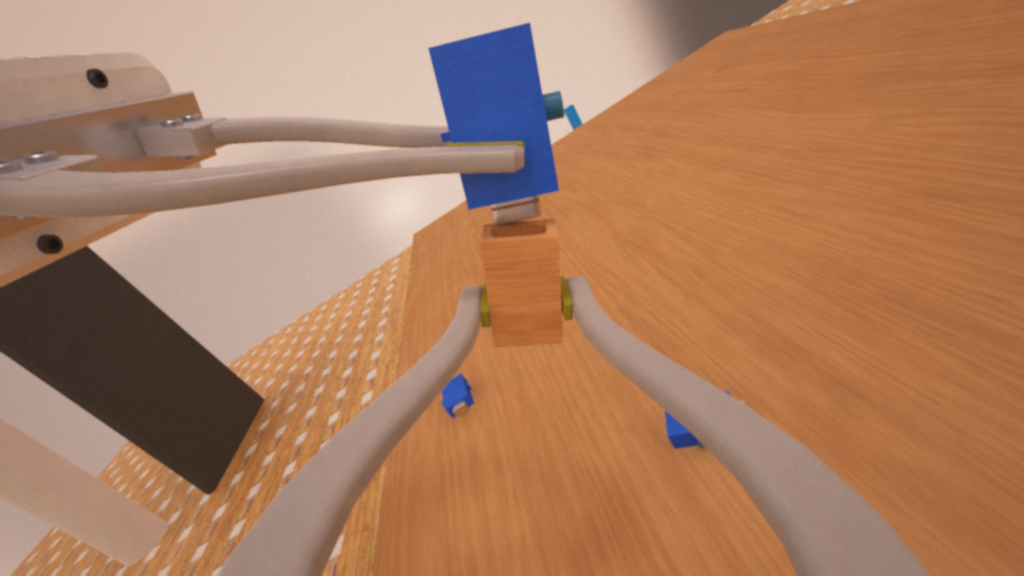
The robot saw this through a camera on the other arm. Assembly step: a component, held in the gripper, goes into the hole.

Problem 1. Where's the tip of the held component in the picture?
x=518, y=218
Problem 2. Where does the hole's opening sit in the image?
x=519, y=229
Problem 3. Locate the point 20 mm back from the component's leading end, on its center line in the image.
x=501, y=139
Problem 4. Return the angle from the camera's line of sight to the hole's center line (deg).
70
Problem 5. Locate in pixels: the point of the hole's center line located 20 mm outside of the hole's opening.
x=511, y=148
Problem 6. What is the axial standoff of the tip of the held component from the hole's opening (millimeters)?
1
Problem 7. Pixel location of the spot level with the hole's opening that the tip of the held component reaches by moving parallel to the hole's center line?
x=519, y=223
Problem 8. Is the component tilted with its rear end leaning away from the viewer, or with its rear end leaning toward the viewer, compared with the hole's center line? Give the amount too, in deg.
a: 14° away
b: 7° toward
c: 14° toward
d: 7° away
d
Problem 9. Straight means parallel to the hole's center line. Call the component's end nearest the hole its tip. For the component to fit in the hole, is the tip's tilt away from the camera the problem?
No
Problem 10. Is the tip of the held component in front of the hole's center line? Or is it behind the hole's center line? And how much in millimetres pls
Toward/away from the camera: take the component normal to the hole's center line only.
5 mm behind
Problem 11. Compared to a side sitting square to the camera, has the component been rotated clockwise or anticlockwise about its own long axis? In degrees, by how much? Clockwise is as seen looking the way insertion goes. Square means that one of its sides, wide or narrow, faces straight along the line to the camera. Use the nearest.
3° clockwise
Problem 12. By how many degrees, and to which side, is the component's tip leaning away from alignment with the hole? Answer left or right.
7 degrees, right
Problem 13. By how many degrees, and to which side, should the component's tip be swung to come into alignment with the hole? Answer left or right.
7 degrees, left
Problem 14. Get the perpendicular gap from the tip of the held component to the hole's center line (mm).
5
